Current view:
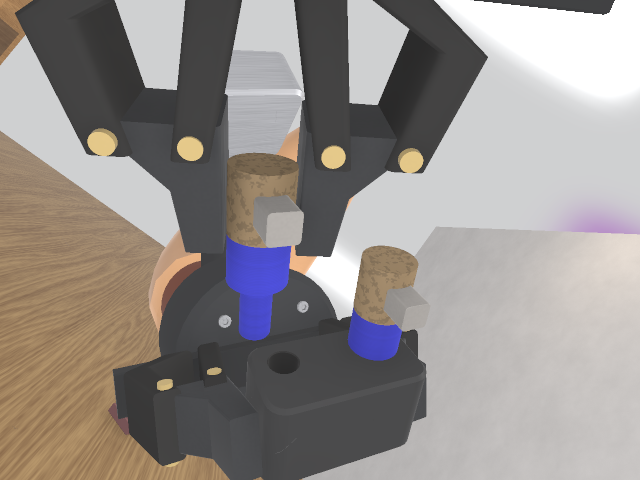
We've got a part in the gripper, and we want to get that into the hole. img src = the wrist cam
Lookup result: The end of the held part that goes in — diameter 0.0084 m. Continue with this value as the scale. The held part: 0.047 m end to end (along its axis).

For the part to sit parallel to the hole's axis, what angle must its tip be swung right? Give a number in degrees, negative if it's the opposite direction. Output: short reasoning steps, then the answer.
Tip at (254, 330)
30 mm back along its center line: (259, 231)
If it were straight, that would be at (259, 231)
The difference has a component of 0.0 px right
At about 4.21 px/mm, that's 0.0 / 4.21 = 0.0 mm
Its tail end leans asin(0.0 / 30) = 0° that way
Final answer: 0

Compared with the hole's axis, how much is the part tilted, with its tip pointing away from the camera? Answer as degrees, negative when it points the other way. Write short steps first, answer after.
If it were straight, the part would be seen about 51° from end-on
It's seen about 51° from end-on
Its tail end leans 51 - 51 = 0°
Final answer: 0

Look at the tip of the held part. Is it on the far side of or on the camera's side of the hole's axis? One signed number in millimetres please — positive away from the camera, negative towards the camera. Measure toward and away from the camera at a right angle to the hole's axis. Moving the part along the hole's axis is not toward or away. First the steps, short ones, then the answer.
Tip at (254, 330), hole at (283, 362)
Gap along the axis ≈ 11.7 mm
Pushed straight in, it lands at (252, 363)
Its miss has a component of 3.0 px towards the camera
Scale that way ≈ 2.48 px/mm
Offset = 3.0 / 2.48 = 1.2 mm
Final answer: -1.2

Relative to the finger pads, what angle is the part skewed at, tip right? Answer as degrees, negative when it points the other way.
-1

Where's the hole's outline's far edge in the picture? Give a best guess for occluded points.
(284, 351)

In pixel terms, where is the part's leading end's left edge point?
(239, 329)

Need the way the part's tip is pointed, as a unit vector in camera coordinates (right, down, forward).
[-0.11, 0.89, 0.45]

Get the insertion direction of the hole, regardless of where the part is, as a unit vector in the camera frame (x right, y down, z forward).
[-0.11, 0.89, 0.45]

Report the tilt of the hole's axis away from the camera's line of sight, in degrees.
48

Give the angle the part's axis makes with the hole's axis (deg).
0
